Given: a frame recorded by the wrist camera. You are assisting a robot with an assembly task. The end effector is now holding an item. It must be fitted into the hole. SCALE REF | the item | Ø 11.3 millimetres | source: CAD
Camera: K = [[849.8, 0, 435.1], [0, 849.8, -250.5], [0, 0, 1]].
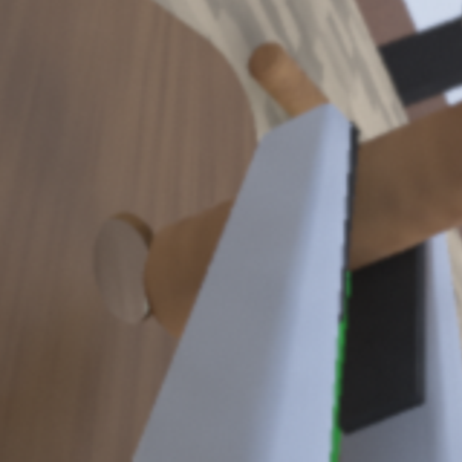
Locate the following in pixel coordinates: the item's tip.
(166, 284)

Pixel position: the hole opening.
(130, 265)

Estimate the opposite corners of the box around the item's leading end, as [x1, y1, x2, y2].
[143, 244, 187, 326]

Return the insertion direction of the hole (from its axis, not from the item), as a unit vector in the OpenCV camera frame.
[-0.85, 0.51, 0.15]

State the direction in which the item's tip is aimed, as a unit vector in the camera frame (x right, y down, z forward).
[-0.89, 0.43, 0.12]

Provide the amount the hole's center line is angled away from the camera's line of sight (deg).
51 degrees

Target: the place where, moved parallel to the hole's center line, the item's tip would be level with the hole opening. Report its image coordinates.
(112, 312)

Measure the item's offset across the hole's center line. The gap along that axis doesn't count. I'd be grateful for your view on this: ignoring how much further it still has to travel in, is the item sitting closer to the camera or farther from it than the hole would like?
closer

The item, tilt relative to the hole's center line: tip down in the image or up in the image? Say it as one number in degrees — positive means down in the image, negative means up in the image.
-4

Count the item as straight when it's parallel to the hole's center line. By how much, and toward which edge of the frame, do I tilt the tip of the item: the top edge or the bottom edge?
4° toward the bottom edge

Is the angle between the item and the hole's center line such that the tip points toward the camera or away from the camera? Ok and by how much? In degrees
toward, 4 degrees

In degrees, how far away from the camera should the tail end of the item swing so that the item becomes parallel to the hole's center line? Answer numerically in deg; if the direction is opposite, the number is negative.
-4

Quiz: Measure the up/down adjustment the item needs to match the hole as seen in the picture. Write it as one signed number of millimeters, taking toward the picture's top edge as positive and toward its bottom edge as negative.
+3.6 mm

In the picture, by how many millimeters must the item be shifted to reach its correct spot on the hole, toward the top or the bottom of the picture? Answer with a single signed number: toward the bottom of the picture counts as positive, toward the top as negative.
-3.6 mm
